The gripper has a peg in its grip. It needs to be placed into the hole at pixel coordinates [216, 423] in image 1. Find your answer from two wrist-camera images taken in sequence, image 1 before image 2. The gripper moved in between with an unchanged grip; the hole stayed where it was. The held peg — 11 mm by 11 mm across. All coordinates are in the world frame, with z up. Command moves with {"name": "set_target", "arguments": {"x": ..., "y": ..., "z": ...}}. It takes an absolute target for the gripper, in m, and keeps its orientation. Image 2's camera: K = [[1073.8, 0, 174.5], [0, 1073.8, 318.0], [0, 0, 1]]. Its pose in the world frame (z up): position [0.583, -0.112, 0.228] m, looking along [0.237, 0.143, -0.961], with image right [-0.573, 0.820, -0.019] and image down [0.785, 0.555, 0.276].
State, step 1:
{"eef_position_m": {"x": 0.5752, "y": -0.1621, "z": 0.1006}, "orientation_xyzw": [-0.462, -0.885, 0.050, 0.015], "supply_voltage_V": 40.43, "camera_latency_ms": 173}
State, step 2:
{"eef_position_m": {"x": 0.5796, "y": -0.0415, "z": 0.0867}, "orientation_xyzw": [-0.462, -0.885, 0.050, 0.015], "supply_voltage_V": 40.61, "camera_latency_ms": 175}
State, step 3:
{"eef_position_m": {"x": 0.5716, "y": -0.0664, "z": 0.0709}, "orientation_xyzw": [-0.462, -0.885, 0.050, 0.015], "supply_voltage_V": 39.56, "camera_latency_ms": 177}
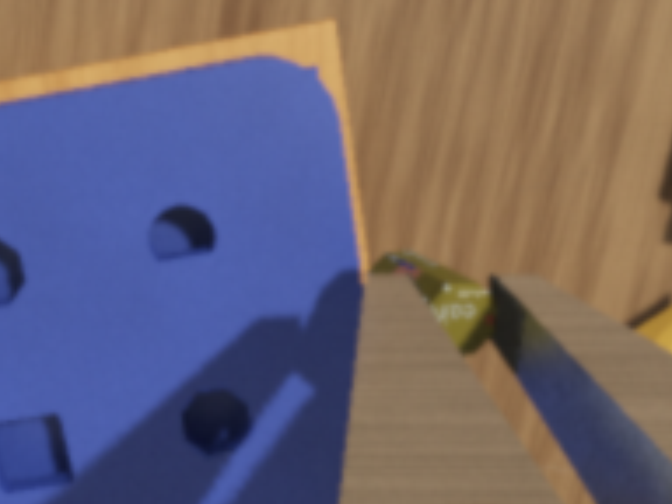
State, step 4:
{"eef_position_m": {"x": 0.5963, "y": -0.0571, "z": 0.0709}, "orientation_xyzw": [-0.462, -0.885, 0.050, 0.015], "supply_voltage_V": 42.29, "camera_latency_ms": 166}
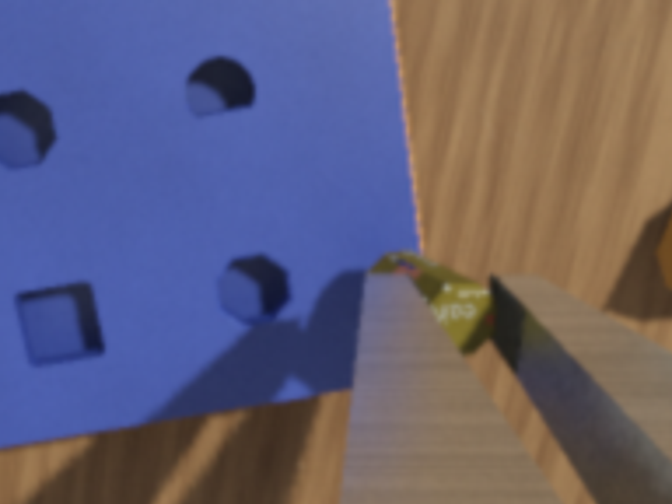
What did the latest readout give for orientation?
[-0.462, -0.885, 0.050, 0.015]
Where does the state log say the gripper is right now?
{"x": 0.5963, "y": -0.0571, "z": 0.0709}
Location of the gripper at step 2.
{"x": 0.5796, "y": -0.0415, "z": 0.0867}
